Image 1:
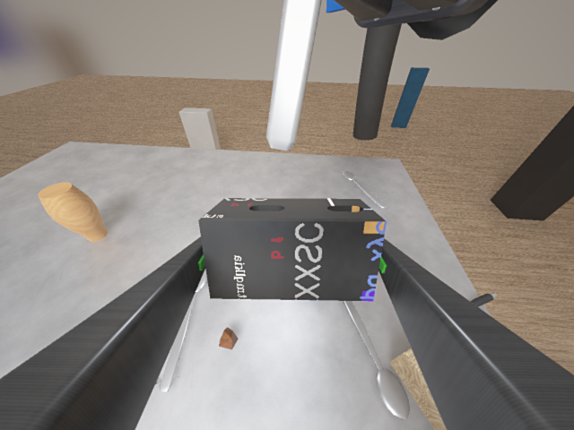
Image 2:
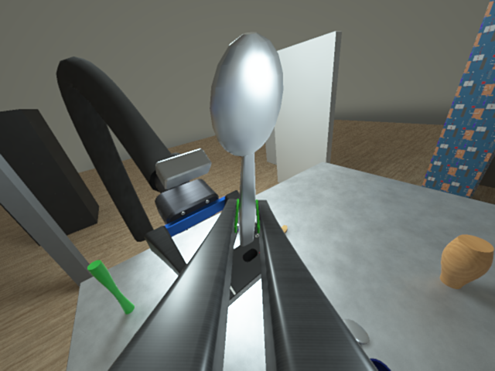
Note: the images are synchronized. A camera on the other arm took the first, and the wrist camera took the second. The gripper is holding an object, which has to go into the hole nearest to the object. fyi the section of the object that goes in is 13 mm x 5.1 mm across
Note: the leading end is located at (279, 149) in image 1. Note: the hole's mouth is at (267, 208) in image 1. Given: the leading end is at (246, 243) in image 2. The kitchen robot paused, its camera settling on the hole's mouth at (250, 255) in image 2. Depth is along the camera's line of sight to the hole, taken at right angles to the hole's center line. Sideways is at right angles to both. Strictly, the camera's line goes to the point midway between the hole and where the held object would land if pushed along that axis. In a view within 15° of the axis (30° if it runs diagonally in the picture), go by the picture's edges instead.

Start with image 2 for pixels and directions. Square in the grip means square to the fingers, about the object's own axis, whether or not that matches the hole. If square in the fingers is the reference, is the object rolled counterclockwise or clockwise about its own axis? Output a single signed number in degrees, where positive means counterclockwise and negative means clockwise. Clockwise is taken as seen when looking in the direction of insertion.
+29
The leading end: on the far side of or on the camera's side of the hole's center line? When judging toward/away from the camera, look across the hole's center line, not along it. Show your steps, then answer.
Image 2: leading end at (246, 243), hole at (250, 255)
Image 1: leading end at (279, 149), hole at (267, 208)
Let g be the gap along the axis, d the offset away from image 2's camera, and s the offset to the right in image 2
s ≈ -7.3 mm
In image 2 it looks 7.9 mm out along the axis: 0.41 g + 0.91 d + 0.04 s = 7.9
In image 1 it looks 24.9 mm out along the axis: 0.95 g - 0.12 d + 0.27 s = 24.9
Solving: g = 27.8 mm, d = -3.5 mm
Answer: camera's side
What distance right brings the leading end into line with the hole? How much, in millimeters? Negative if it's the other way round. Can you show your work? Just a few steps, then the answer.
Leading end at (246, 243), hole at (250, 255)
Gap along the axis ≈ 27.7 mm
Pushed straight in, it lands at (242, 255)
Its miss has a component of 7.3 px left
Scale that way ≈ 1.0 px/mm
Offset = 7.3 / 1.0 = 7.3 mm
Answer: +7.3
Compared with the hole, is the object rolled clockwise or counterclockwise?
clockwise
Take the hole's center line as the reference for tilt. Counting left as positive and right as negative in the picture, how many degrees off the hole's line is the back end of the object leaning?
6°
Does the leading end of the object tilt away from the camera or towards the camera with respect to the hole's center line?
away
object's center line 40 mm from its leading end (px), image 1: (297, 34)
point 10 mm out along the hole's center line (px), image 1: (266, 187)
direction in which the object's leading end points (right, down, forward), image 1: [-0.17, 0.92, 0.35]
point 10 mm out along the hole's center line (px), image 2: (252, 251)
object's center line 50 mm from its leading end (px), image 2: (247, 216)
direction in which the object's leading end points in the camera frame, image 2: [-0.01, 0.62, 0.79]
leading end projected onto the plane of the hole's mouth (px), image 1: (280, 211)
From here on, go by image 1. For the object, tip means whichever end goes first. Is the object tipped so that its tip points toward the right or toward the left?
Its tip points toward the left.
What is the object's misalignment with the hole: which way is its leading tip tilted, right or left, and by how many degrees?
Left, 10 degrees
